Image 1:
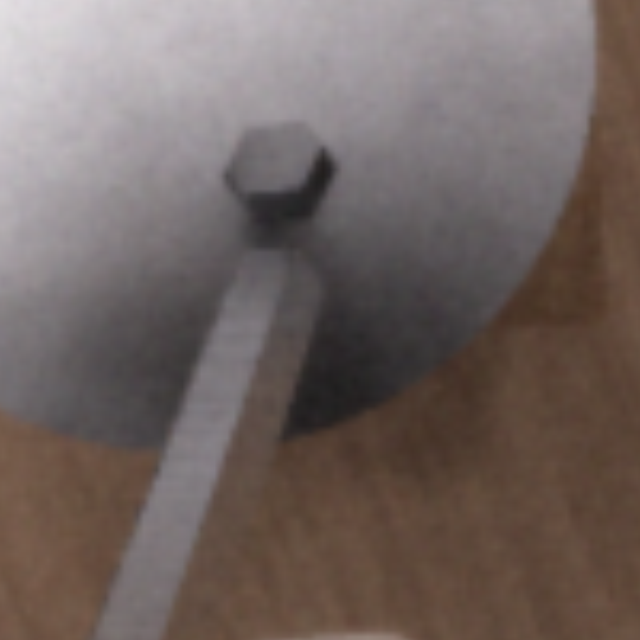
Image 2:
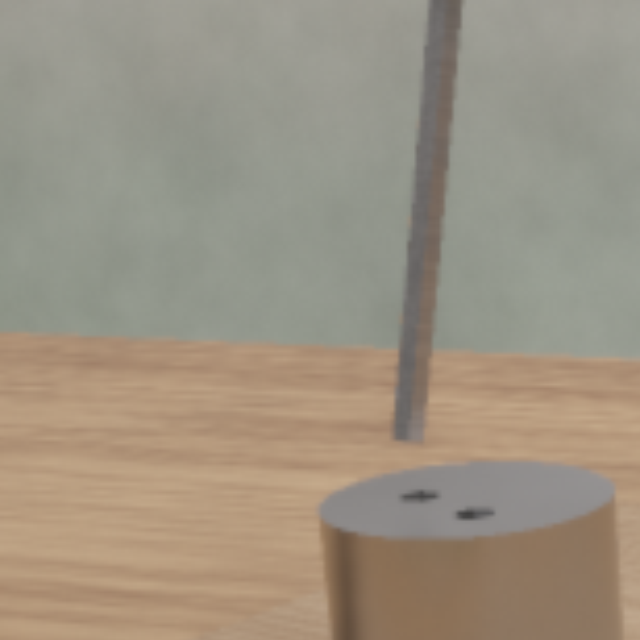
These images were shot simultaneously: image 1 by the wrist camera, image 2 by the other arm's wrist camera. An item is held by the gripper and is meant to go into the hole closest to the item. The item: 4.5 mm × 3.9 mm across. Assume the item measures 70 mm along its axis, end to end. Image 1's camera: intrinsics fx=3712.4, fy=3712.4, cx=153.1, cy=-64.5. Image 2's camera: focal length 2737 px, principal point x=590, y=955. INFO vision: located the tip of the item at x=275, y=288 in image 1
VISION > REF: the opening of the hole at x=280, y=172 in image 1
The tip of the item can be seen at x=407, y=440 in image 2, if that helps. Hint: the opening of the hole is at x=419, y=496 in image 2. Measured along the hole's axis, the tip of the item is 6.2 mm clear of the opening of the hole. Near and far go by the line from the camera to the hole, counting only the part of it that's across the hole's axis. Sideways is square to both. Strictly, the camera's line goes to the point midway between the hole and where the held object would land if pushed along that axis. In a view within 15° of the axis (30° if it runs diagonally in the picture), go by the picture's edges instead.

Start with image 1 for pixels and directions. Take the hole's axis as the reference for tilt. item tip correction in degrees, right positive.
-11
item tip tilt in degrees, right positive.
11
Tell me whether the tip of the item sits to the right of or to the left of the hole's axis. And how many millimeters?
2.1 mm left
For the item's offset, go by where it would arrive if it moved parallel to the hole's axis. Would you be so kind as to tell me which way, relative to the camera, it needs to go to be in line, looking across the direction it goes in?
Toward the camera
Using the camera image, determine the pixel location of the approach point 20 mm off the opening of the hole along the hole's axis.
x=331, y=297
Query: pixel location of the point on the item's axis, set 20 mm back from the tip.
x=221, y=441
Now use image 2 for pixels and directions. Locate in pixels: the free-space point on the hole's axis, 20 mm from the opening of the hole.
x=405, y=334
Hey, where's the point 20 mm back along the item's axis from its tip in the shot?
x=421, y=275
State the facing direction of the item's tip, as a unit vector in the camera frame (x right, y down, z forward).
[-0.11, 0.95, 0.29]
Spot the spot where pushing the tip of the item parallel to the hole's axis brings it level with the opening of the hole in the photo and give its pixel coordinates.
x=411, y=489
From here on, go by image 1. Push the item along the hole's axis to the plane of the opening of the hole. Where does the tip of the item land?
x=261, y=250
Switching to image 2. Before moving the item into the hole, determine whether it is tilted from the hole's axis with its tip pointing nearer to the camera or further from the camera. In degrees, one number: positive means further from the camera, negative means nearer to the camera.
-6
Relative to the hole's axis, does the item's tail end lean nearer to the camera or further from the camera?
Further
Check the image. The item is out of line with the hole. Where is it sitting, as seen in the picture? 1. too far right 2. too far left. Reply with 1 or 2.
2
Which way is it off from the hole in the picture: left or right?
Left
